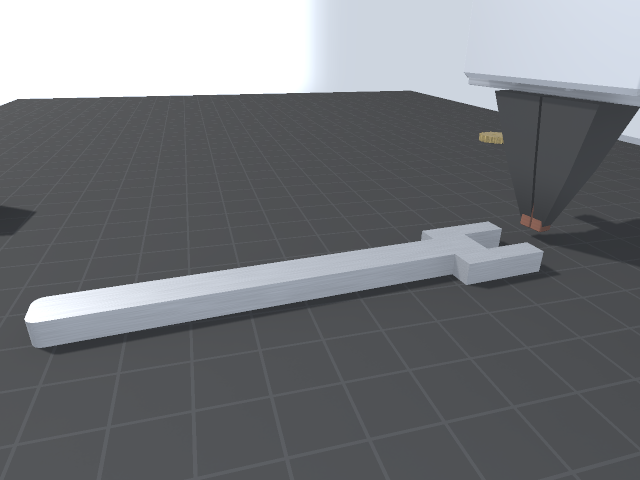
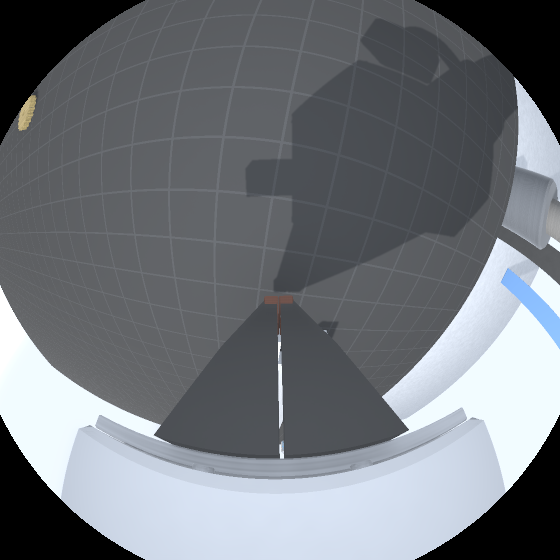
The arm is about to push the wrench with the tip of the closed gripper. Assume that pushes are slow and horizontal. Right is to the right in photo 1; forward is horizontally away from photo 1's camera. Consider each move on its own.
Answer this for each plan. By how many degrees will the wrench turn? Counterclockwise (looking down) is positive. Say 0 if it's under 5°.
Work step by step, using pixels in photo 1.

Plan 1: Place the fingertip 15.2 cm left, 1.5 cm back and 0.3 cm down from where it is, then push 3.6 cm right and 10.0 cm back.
Center of mass: (333, 273)
Path: (284, 238) to (358, 347)
Looking along the push, its line passes 1.1 cm right of the center of mass.
Pushing on the right turns it counterclockwise.
Answer: 33

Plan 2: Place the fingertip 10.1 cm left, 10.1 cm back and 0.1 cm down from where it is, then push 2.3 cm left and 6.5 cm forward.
Center of mass: (333, 273)
Path: (395, 323) to (333, 252)
Looking along the push, its line passes 0.8 cm right of the center of mass.
Pushing on the right turns it counterclockwise.
Answer: 17

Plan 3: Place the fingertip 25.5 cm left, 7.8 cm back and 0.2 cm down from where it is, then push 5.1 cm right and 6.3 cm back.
Center of mass: (333, 273)
Path: (47, 291) to (98, 392)
Looking along the push, its line passes 11.3 cm right of the center of mass.
Pushing on the right turns it counterclockwise.
Answer: 24
